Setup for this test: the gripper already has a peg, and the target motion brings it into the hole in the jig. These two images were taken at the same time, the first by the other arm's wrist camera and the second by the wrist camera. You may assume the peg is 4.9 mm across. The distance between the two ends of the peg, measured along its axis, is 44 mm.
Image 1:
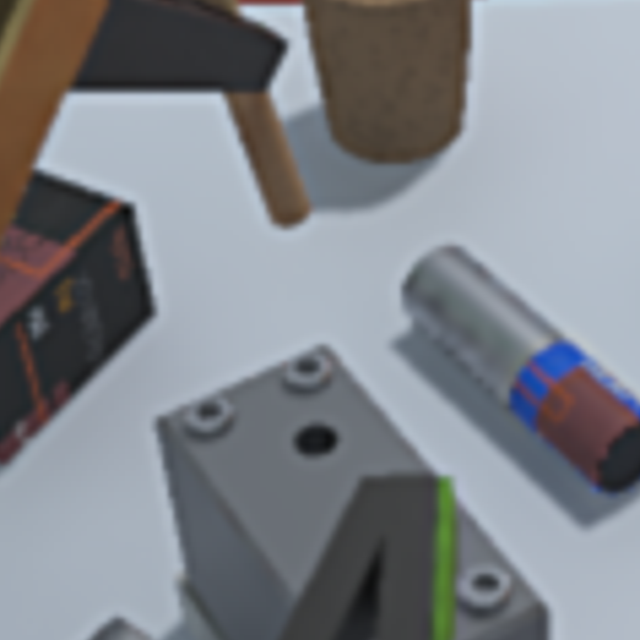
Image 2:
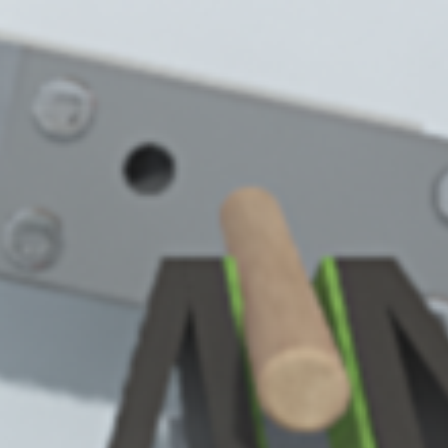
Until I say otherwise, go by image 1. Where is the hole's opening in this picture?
(316, 440)

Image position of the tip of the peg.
(292, 217)

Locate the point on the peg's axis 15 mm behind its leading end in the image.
(251, 107)

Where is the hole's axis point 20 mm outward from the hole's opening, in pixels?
(301, 323)

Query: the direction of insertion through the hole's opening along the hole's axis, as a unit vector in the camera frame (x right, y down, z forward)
[0.00, 0.74, 0.68]

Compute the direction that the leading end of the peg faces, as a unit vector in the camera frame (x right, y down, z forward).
[0.20, 0.76, 0.62]

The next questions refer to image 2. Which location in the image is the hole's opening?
(149, 169)

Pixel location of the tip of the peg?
(249, 215)

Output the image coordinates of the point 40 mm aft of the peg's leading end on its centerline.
(298, 371)

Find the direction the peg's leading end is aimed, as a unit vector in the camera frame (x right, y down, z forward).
[0.19, -0.16, 0.97]

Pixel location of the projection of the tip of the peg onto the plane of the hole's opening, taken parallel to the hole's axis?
(157, 169)

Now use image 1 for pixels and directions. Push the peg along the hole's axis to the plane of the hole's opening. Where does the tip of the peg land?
(320, 444)

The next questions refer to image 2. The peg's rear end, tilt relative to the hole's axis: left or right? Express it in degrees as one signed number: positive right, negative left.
-11

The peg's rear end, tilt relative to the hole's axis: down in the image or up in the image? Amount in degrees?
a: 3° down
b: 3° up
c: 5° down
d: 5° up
c

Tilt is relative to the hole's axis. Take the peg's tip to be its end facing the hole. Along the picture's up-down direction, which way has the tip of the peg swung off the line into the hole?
Upward

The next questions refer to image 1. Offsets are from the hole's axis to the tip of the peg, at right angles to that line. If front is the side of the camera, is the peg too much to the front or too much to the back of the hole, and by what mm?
Too much to the front, 1 mm.
